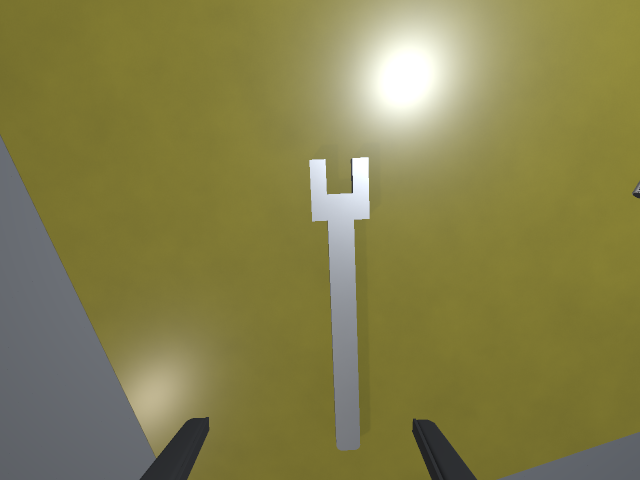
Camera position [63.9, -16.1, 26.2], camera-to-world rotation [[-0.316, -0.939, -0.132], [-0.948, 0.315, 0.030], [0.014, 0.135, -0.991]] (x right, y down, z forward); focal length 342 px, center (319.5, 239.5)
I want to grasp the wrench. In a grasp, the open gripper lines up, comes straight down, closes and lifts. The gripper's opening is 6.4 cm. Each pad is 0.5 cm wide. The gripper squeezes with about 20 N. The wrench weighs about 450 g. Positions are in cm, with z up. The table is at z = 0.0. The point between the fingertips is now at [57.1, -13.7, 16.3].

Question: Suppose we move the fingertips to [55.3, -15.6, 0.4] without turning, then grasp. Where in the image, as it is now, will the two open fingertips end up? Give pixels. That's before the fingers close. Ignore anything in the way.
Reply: [303, 300] and [385, 301]

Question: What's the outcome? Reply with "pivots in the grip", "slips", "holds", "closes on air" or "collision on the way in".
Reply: holds

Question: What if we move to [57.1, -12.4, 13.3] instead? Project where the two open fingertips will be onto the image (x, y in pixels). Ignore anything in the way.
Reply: [201, 383] and [360, 385]

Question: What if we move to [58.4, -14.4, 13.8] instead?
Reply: [235, 344] and [401, 346]

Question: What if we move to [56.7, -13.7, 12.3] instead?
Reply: [241, 368] and [388, 369]

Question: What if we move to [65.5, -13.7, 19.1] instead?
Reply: [19, 154] and [335, 161]

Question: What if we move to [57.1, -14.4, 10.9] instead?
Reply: [258, 342] and [393, 343]

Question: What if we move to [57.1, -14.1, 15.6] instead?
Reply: [228, 404] and [419, 406]
